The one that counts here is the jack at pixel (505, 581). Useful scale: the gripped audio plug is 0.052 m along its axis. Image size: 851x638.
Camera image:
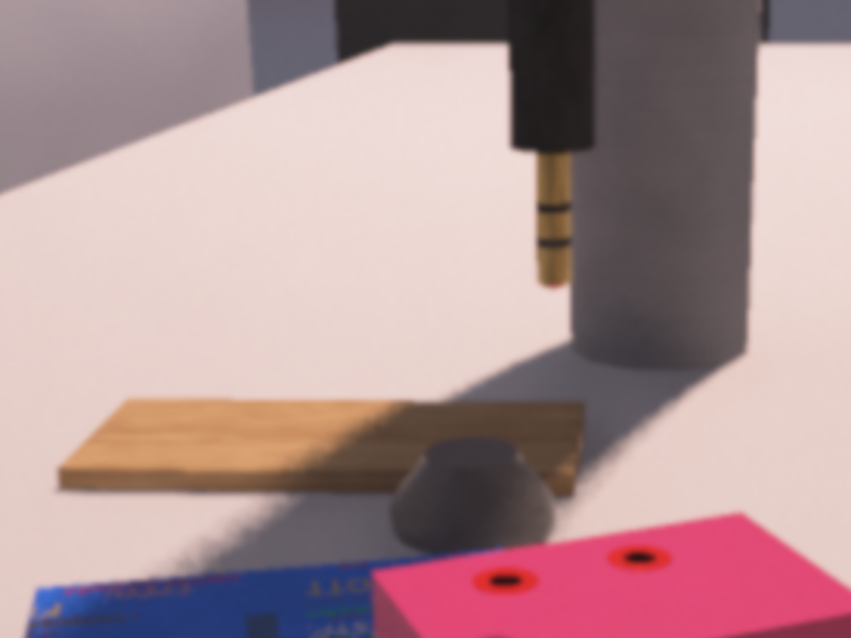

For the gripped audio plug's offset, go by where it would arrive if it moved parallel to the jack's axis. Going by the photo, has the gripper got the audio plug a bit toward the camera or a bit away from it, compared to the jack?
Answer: A bit toward the camera, 1 mm.
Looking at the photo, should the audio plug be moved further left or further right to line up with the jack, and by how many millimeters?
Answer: Further left, 6 mm
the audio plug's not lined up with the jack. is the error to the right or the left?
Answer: to the right
